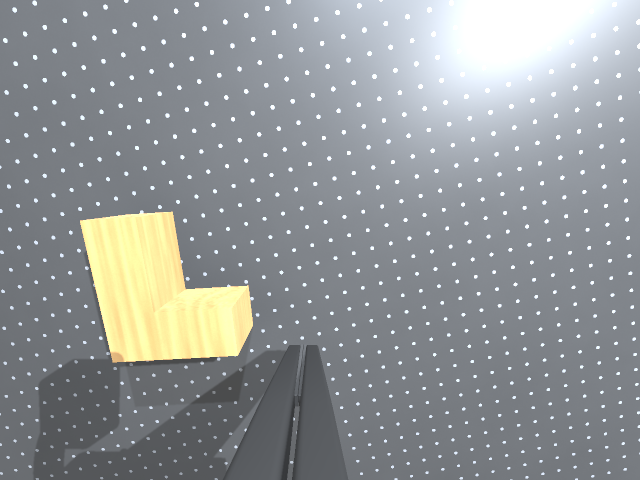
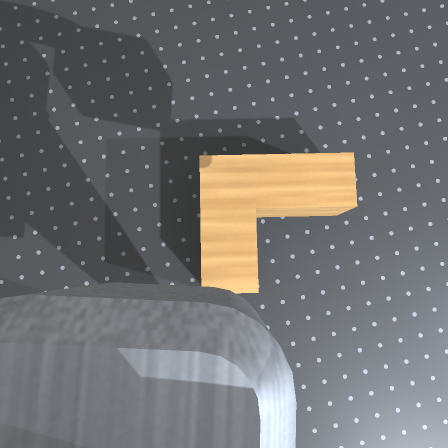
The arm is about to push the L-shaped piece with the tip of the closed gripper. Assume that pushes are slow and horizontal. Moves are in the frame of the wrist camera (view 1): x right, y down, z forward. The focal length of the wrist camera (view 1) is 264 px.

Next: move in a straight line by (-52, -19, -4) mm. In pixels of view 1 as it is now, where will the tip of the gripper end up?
(216, 319)

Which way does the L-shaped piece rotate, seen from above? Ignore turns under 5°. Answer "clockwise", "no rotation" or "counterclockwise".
no rotation
